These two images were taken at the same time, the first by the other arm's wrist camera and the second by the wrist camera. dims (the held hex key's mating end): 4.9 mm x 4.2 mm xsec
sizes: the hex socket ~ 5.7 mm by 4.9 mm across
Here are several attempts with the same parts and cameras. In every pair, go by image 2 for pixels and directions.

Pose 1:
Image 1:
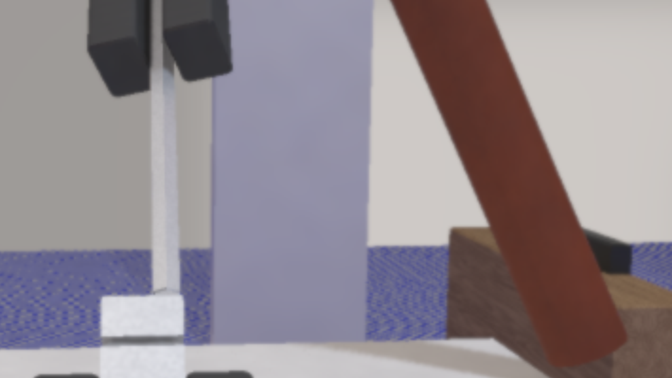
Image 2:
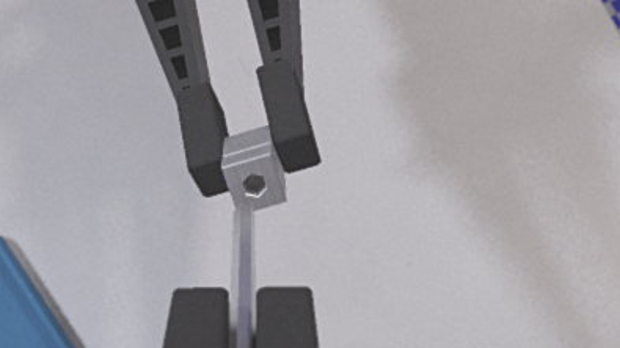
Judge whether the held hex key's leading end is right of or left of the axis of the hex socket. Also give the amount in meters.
Left, 0.0022 m

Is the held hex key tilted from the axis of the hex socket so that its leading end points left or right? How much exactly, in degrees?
0 degrees

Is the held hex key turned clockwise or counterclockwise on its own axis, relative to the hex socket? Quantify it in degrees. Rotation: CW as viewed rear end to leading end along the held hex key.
Counterclockwise, 2 degrees

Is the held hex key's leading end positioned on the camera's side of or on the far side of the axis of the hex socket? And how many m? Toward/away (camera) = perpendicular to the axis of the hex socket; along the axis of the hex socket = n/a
Far side, 0.0047 m
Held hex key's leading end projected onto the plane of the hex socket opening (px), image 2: (244, 204)
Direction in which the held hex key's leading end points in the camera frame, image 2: [-0.04, -0.32, 0.95]
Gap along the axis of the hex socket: 0.0053 m

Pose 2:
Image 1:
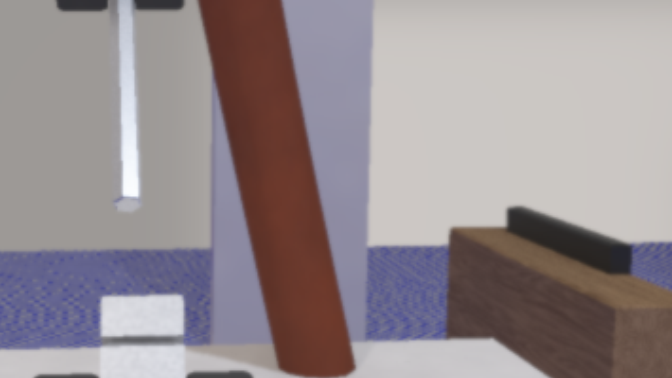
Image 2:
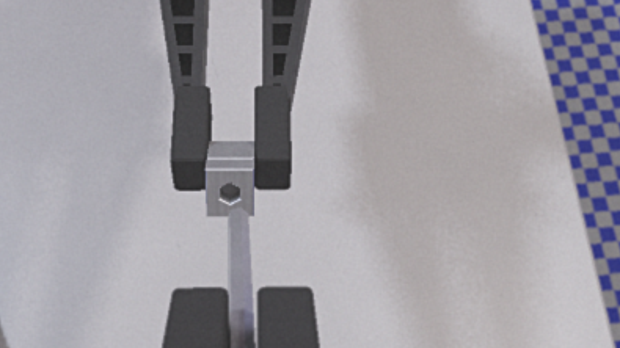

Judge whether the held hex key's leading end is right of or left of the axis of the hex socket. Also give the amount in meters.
Right, 0.0023 m

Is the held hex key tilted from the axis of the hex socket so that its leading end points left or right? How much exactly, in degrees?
Left, 2 degrees

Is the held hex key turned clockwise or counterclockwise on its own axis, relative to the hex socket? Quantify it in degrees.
Clockwise, 14 degrees

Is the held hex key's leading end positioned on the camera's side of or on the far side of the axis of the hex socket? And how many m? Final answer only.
Camera's side, 0.0020 m
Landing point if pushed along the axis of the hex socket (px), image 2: (239, 186)
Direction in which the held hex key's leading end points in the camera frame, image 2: [-0.07, -0.31, 0.95]
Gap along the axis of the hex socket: 0.0190 m

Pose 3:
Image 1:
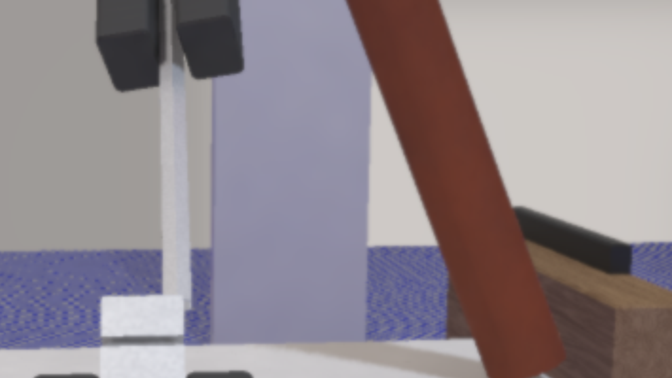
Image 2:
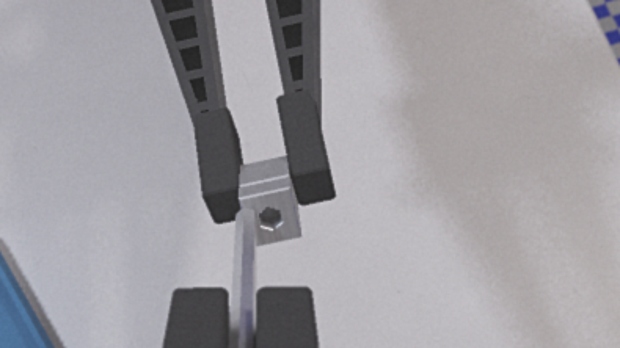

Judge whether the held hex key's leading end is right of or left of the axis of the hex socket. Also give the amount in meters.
Left, 0.0054 m

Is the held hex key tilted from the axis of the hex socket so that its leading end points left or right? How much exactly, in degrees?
0 degrees

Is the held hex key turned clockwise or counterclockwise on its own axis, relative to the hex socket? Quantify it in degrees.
0 degrees

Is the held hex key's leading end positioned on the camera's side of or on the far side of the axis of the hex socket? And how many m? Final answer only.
Camera's side, 0.0006 m
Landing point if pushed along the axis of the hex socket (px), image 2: (246, 215)
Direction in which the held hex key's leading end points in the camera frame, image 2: [-0.04, -0.30, 0.95]
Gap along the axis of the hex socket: 0.0004 m

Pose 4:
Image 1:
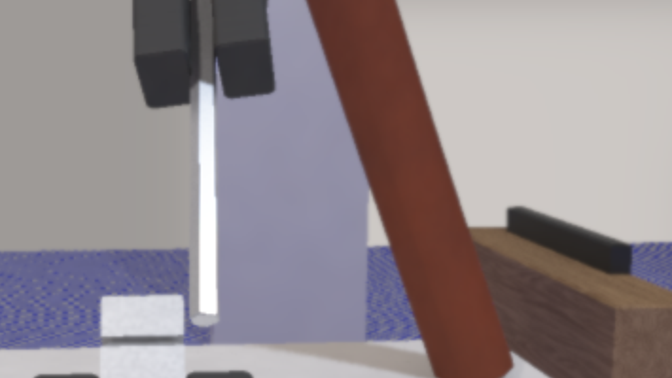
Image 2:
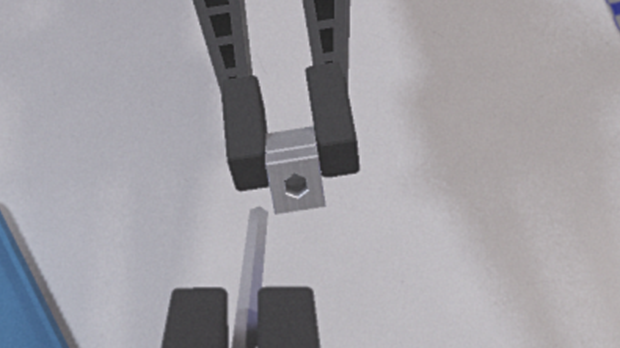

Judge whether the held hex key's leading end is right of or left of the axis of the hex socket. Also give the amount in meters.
Left, 0.0086 m

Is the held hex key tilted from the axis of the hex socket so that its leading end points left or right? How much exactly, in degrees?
Right, 2 degrees

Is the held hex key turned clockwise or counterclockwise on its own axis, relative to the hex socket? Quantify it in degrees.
Clockwise, 16 degrees

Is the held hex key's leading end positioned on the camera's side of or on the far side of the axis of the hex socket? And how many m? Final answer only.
Far side, 0.0063 m
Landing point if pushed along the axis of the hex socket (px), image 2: (258, 212)
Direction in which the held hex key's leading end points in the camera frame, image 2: [0.01, -0.31, 0.95]
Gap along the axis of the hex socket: 0.0016 m
